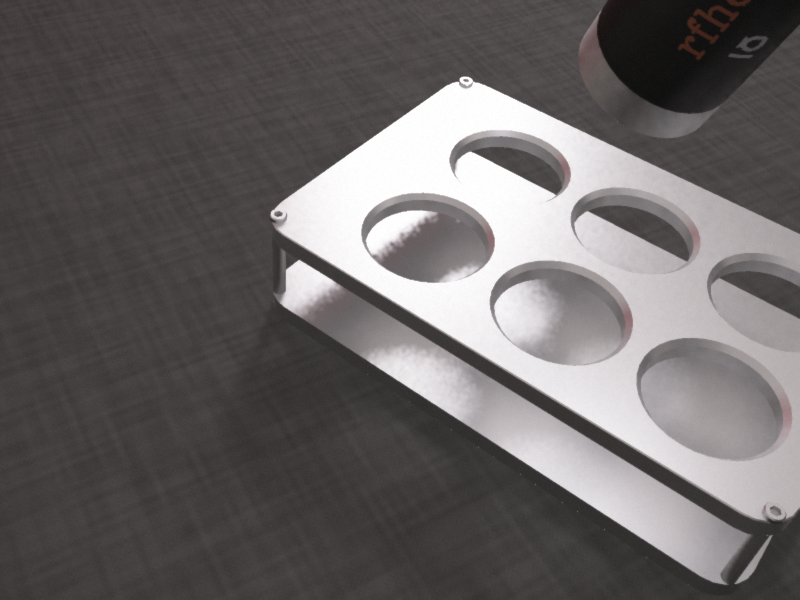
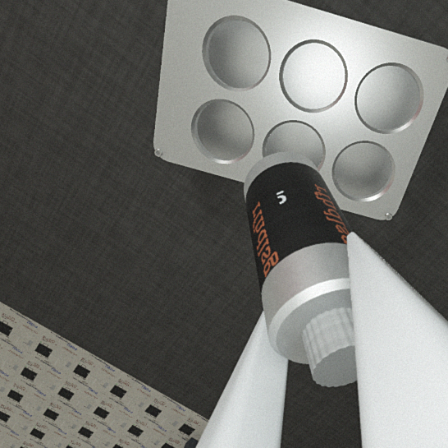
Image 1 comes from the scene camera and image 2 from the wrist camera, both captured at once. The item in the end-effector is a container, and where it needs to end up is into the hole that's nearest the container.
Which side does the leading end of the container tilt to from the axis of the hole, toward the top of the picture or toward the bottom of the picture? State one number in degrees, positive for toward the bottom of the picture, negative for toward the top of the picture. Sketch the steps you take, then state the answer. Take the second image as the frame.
Leading end at [282, 185]
50 mm back along its center line: [305, 251]
If it were straight, that would be at [265, 228]
The difference has a component of 26.2 px toward the bottom of the picture
At about 2.36 px/mm, that's 26.2 / 2.36 = 11.1 mm
Its back end leans asin(11.1 / 50) = 13° that way, so its leading end points toward the top of the picture
Final answer: -13

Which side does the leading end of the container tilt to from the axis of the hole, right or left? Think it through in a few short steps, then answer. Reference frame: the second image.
Leading end at [282, 185]
50 mm back along its center line: [305, 251]
If it were straight, that would be at [265, 228]
The difference has a component of 38.7 px right
At about 2.63 px/mm, that's 38.7 / 2.63 = 14.7 mm
Its back end leans asin(14.7 / 50) = 17° that way, so its leading end points left
Final answer: Left

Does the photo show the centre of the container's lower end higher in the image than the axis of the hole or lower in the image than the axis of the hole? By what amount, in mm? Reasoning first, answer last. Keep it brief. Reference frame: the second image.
Leading end at [282, 185], hole at [293, 152]
Gap along the axis ≈ 88.0 mm
Pushed straight in, it lands at [297, 148]
Its miss has a component of 4.1 px toward the top of the picture
Scale that way ≈ 1.31 px/mm
Offset = 4.1 / 1.31 = 3.1 mm
Final answer: 3.1 mm higher
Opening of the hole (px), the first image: [561, 310]
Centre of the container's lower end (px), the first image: [642, 80]
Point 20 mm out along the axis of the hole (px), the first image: [574, 267]
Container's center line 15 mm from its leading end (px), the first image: [672, 43]
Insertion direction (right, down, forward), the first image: [-0.08, 0.70, 0.71]
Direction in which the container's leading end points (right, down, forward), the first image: [-0.26, 0.41, 0.87]
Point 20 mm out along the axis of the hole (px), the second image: [291, 158]
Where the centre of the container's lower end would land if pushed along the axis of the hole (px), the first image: [571, 306]

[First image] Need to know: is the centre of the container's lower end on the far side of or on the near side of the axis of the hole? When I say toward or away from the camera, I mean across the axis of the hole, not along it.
Far side

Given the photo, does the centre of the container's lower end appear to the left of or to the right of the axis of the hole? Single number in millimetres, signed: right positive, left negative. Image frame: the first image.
+2.8

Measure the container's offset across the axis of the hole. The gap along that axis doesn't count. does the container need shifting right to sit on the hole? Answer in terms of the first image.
no
